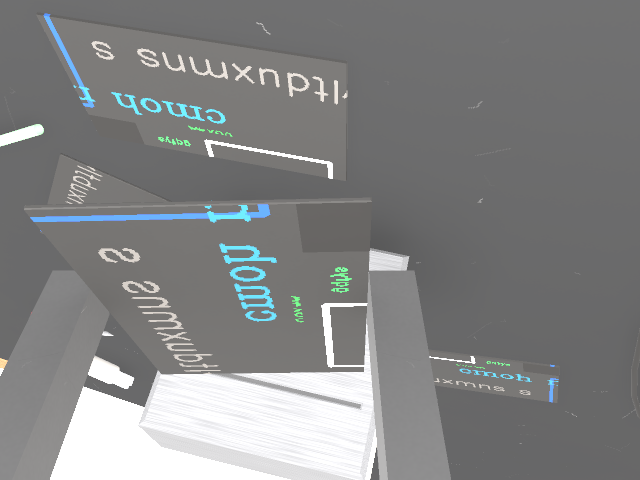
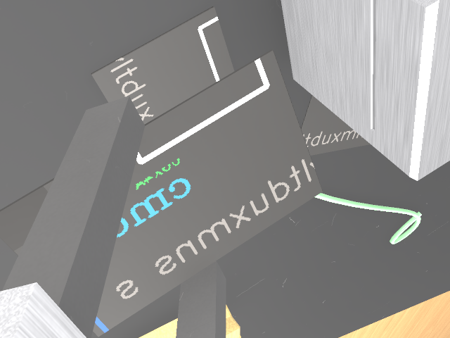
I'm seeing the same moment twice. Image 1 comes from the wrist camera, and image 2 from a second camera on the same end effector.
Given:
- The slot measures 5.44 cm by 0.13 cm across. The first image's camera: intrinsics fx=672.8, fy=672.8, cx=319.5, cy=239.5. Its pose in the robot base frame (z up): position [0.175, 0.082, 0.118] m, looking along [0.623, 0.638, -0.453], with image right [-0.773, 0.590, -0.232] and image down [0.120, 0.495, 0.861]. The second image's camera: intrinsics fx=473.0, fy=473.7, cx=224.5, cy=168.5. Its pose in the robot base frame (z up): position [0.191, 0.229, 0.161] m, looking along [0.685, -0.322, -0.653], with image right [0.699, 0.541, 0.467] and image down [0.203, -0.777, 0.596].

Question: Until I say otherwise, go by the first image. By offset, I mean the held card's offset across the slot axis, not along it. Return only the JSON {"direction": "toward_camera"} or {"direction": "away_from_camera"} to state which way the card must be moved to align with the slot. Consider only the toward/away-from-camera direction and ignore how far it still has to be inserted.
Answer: {"direction": "away_from_camera"}
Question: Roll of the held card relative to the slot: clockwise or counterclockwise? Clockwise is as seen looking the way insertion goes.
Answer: counterclockwise
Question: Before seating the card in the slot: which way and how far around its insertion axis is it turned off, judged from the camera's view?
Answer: counterclockwise 13°
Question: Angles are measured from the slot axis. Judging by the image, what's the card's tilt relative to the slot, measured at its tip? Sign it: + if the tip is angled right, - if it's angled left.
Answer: 2°
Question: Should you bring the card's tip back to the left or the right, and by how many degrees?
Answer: The left, 2°
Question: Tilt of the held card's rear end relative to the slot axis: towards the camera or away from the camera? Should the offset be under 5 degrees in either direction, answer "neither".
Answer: neither
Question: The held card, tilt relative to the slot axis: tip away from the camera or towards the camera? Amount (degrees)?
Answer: 1 degree towards
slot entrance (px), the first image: (275,385)
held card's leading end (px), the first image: (262,371)
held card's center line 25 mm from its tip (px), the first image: (249,339)
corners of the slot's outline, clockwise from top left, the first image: (195,364), (357,403), (356,407), (194,368)
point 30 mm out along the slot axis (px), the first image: (268,355)
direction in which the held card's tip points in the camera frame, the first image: [0.04, 0.47, 0.88]
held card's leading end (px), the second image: (300,127)
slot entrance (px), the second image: (372,70)
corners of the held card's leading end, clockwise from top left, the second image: (273,53), (275,54), (322,188), (320,187)
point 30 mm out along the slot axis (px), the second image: (295,115)
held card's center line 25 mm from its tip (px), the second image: (230,171)
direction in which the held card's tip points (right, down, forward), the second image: [0.84, -0.52, 0.13]
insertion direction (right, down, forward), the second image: [0.85, -0.49, 0.16]
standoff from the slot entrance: 0.0317 m
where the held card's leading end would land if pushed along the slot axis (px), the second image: (384,79)
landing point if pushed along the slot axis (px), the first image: (270,401)
